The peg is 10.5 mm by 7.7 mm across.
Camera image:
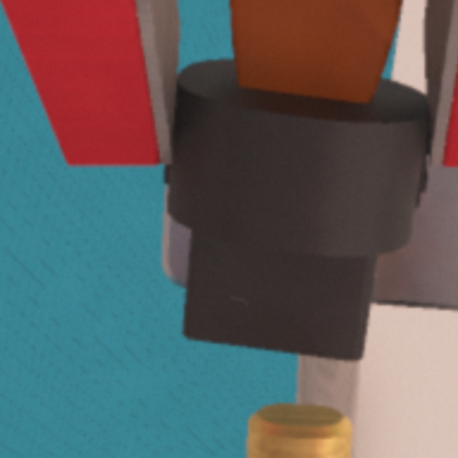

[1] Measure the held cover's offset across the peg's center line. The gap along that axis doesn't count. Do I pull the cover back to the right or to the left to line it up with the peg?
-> right

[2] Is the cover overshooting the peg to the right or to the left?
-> left

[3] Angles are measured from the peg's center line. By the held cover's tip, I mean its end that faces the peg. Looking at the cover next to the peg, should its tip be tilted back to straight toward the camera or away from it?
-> Its tip should be tilted back toward the camera.

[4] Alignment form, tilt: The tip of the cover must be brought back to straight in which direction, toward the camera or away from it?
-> The tip must be brought back 3.6° toward the camera.

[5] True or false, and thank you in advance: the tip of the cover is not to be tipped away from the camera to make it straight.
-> True

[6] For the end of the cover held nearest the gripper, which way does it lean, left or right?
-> right

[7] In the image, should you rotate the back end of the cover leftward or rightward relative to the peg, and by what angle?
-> Leftward, 4.3°

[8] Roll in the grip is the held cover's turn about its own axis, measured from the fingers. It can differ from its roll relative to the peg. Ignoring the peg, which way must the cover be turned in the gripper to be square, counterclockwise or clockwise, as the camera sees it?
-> It must be turned counterclockwise in the gripper.

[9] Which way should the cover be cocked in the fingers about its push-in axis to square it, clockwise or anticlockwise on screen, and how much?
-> anticlockwise, 4.3°

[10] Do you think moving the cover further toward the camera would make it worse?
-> No
